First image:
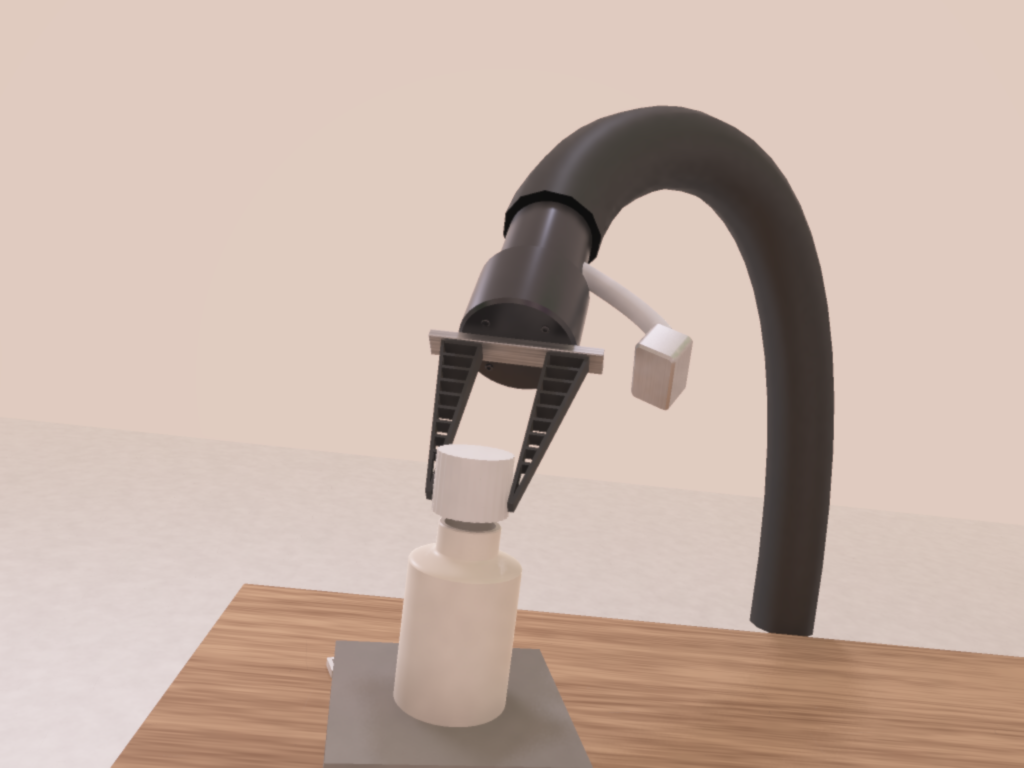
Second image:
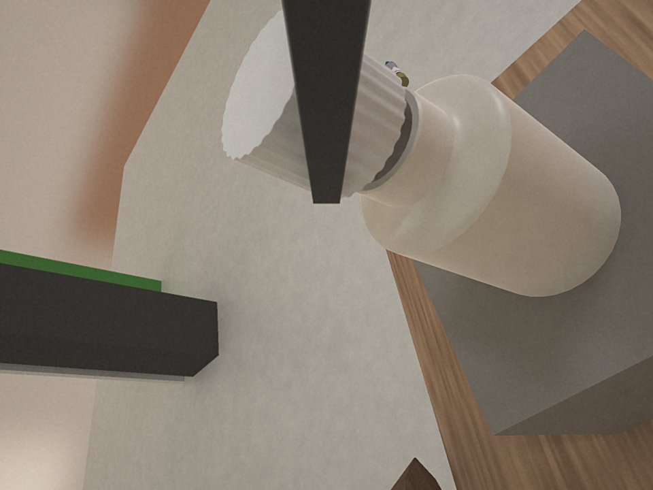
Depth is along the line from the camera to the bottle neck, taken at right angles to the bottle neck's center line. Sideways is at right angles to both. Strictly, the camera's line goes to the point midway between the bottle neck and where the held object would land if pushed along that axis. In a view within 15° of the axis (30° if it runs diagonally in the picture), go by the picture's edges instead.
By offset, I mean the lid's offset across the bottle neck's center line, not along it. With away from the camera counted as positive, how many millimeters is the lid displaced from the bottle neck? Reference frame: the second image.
2 mm
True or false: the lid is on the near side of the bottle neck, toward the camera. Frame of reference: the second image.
False
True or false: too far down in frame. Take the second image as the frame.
True
